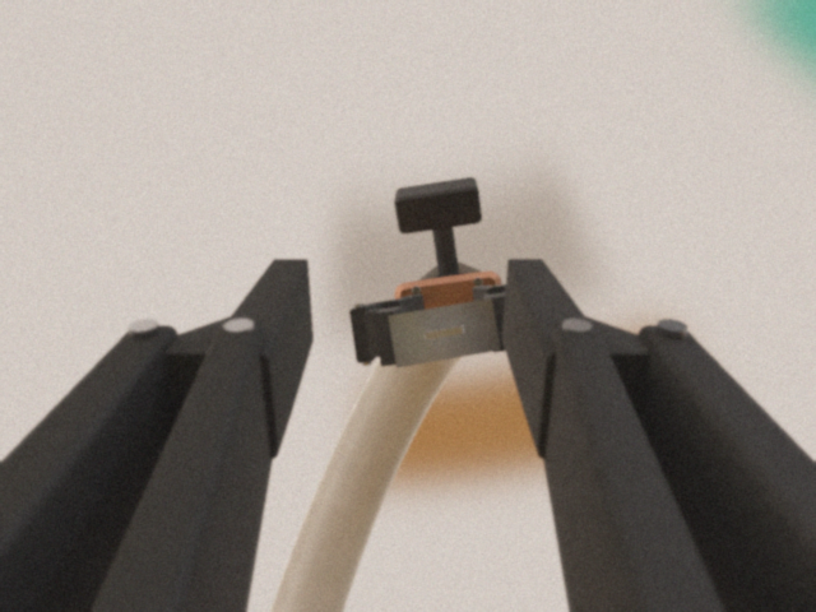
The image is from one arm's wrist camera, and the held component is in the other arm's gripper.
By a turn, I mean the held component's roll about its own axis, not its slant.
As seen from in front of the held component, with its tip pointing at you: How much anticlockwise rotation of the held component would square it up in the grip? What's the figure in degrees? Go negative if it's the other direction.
-2
